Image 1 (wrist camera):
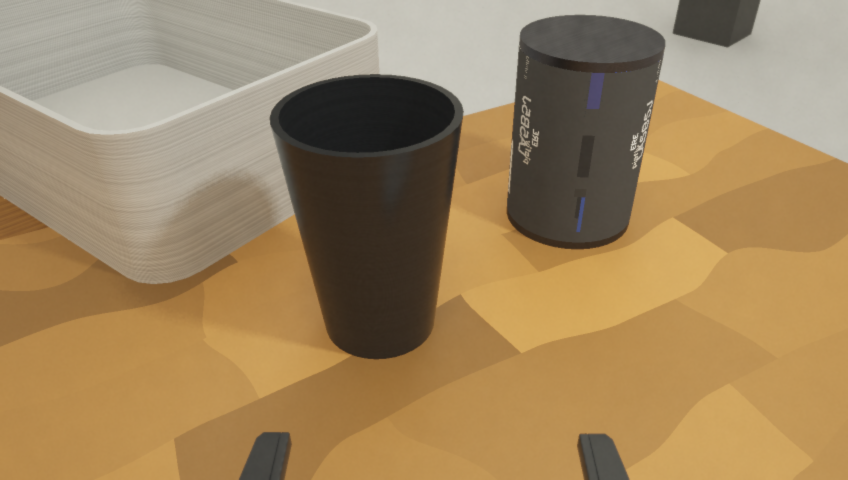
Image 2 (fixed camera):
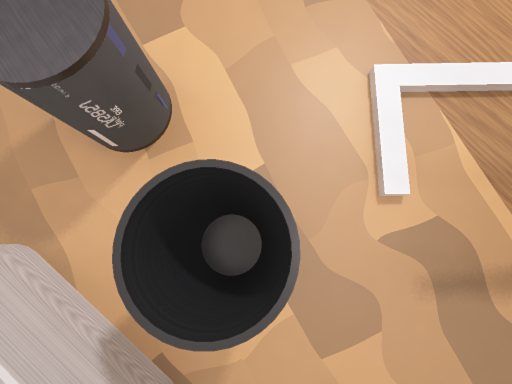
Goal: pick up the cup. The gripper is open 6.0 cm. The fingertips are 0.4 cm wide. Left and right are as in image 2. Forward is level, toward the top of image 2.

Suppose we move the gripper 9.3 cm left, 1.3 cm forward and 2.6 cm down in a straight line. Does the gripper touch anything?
No.
